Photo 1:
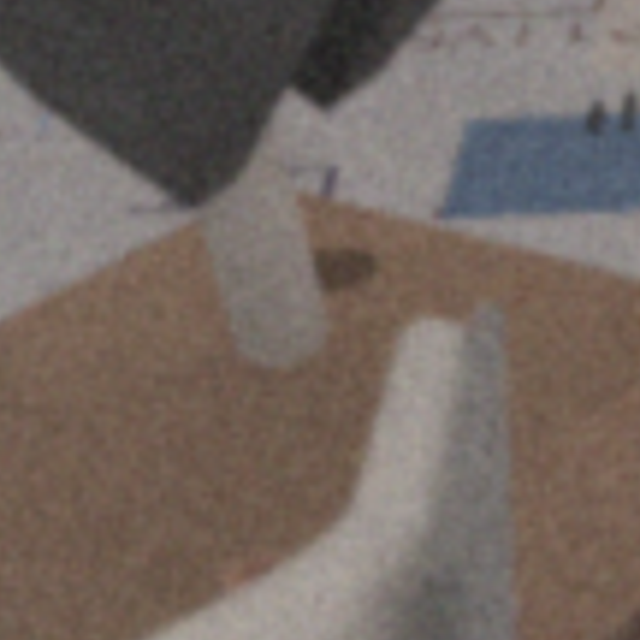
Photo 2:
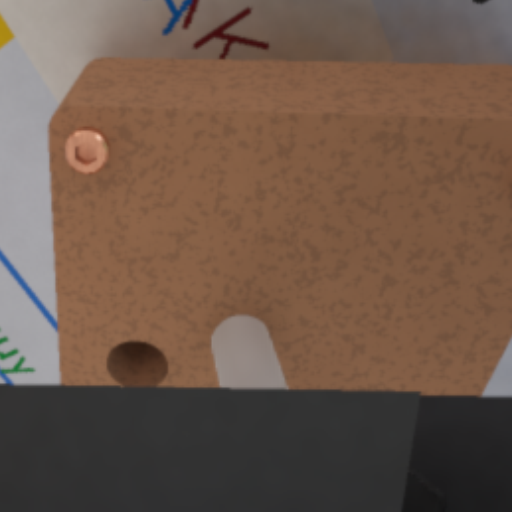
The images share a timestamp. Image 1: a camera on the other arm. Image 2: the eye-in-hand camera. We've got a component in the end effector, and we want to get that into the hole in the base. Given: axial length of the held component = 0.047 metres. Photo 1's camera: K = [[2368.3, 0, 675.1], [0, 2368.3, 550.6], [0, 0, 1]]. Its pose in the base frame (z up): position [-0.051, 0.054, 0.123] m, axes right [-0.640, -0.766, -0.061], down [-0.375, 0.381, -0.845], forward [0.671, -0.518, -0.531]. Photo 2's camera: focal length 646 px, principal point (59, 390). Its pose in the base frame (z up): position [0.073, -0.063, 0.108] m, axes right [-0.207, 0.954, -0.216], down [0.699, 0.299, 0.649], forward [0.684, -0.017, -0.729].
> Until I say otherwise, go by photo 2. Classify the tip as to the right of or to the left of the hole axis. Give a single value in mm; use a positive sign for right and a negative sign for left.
+15.4

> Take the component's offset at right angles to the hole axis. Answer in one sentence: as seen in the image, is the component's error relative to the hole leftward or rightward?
Its error is rightward.

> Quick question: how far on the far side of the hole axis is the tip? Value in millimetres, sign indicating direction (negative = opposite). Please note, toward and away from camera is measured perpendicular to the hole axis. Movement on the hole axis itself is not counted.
-8.9

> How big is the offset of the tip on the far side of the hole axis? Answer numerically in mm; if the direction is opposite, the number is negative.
-8.9

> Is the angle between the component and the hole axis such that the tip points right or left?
Left

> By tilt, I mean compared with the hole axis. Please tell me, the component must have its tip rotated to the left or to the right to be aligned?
To the right.

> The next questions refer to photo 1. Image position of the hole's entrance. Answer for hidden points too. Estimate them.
(329, 270)

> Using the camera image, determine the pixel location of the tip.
(284, 343)

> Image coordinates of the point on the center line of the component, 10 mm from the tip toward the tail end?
(260, 254)

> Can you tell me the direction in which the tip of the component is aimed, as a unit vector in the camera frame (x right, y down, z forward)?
[0.12, 0.75, 0.65]

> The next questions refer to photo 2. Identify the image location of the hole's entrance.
(137, 365)

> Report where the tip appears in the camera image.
(238, 336)

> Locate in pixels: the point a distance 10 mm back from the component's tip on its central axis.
(249, 375)

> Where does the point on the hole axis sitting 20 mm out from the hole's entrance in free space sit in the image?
(119, 450)

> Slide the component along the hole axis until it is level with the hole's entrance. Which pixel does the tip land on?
(238, 332)

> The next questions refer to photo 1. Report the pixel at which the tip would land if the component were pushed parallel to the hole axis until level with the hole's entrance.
(286, 352)

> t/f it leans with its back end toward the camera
true

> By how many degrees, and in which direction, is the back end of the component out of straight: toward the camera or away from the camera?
8°, toward the camera
